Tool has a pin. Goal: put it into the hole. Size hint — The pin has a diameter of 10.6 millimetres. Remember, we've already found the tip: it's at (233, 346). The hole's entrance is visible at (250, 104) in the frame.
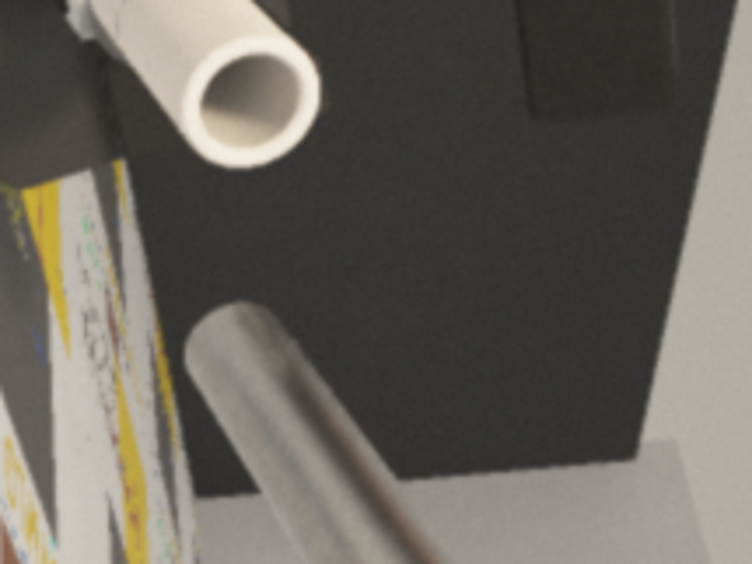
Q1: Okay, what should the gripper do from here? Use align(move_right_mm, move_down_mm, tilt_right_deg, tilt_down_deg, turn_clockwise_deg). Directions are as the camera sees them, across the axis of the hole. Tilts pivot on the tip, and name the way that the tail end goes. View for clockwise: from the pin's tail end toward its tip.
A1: align(3.0, -21.6, -3, -2, 0)
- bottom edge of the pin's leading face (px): (225, 388)
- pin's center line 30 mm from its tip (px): (345, 514)
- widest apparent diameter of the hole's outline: 107 px
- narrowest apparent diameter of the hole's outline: 89 px
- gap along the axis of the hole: 15.1 mm
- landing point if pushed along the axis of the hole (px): (195, 284)
